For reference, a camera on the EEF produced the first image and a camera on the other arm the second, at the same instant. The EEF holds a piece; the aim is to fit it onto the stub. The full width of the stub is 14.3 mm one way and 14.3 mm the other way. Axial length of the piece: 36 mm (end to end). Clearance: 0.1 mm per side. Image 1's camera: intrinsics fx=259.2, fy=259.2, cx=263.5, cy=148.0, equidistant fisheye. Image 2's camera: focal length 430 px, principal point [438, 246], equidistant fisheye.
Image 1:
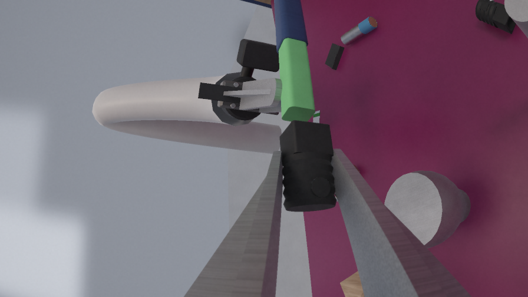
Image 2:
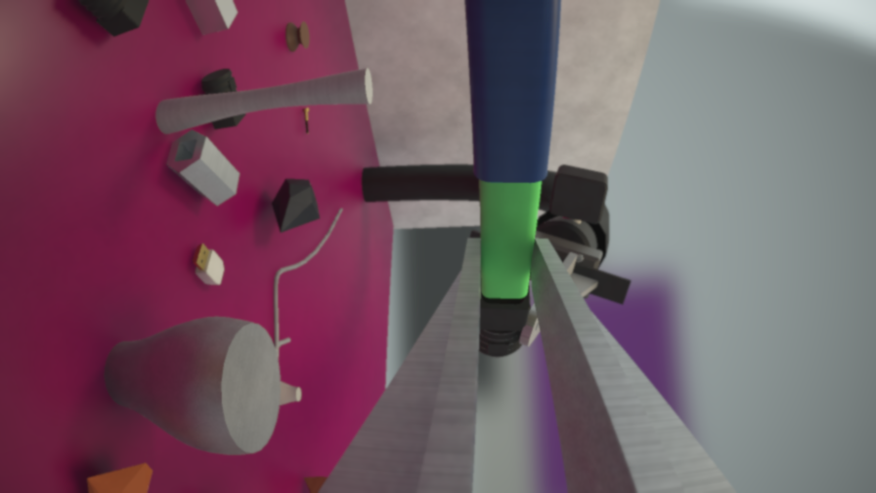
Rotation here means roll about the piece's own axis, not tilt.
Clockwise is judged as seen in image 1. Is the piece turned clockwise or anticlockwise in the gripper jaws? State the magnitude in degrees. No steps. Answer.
clockwise, 22 deg

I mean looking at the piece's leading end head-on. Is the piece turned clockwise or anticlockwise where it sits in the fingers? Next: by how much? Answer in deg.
anticlockwise, 22 deg

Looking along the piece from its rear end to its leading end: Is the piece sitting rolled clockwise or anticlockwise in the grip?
clockwise

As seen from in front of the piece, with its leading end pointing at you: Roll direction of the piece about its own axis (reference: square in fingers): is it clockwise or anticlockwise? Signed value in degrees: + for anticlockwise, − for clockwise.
22
